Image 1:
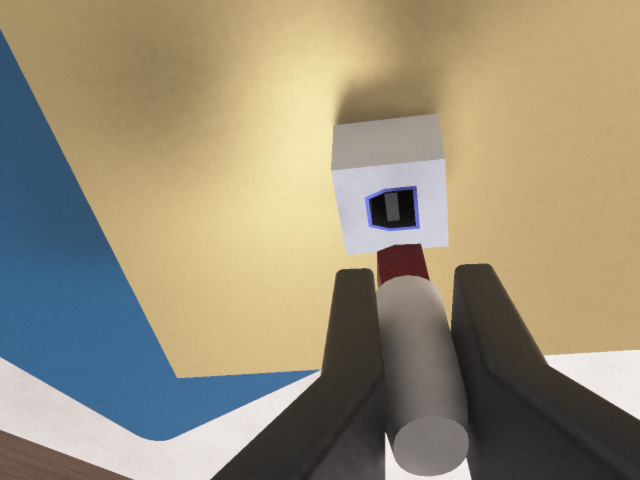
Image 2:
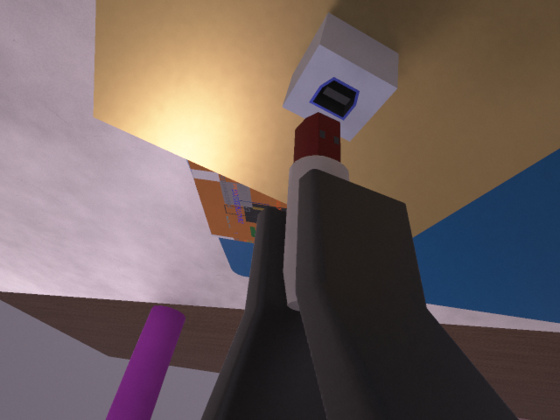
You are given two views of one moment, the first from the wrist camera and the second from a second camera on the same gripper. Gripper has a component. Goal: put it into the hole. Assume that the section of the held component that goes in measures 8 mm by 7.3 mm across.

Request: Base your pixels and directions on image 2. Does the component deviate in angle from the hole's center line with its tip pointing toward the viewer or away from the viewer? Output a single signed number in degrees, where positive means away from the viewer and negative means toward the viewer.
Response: -7.7
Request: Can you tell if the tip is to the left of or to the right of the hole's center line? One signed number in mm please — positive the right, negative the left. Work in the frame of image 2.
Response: -2.5
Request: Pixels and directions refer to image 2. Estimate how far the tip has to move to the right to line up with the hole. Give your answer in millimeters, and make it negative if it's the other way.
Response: 2.5
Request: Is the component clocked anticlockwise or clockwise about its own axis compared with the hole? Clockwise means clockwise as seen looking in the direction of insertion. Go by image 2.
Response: clockwise
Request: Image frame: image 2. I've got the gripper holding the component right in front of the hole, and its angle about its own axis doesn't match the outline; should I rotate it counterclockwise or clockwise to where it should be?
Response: Rotate it 6.0° counterclockwise.
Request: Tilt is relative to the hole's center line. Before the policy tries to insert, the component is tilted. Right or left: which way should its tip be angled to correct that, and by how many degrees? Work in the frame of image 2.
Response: Right, 8.7 degrees
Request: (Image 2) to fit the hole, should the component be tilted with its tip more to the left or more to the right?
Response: right
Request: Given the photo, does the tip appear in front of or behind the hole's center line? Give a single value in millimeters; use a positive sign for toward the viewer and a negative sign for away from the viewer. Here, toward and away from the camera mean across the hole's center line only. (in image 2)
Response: 0.5
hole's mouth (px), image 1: (392, 210)
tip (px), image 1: (398, 263)
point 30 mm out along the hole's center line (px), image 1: (399, 341)
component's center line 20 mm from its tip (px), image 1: (411, 340)
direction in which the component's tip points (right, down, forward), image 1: [0.01, -0.51, 0.86]
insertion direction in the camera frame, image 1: [0.04, -0.67, 0.74]
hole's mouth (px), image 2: (336, 98)
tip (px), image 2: (319, 125)
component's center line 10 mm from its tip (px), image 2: (319, 163)
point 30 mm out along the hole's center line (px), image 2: (317, 195)
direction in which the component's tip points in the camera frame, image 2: [0.06, -0.87, 0.48]
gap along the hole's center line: 11.3 mm
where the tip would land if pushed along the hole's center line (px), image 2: (326, 94)
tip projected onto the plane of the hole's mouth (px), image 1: (395, 220)
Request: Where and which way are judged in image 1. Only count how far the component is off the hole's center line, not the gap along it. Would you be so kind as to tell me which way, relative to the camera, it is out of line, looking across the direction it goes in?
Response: Away from the camera
